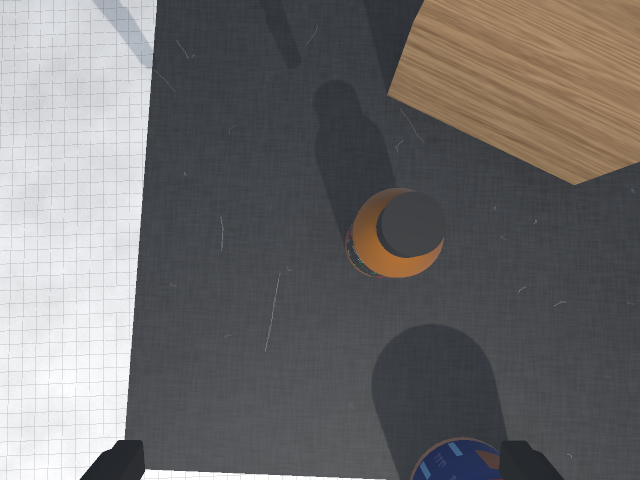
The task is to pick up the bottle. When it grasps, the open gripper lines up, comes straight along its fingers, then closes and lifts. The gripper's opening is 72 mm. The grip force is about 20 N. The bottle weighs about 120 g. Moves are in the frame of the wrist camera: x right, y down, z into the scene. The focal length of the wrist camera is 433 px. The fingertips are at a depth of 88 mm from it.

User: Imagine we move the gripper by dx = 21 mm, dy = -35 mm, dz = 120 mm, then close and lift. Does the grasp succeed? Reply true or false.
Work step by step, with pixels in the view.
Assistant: Open fingertips: (289, 257) and (439, 257)
Their height above the table: 96 mm
Way in: clear.
The fingers overlap it by 9 mm from their tips.
They only catch its edge, so the first finger pushes it aside.
Answer: false
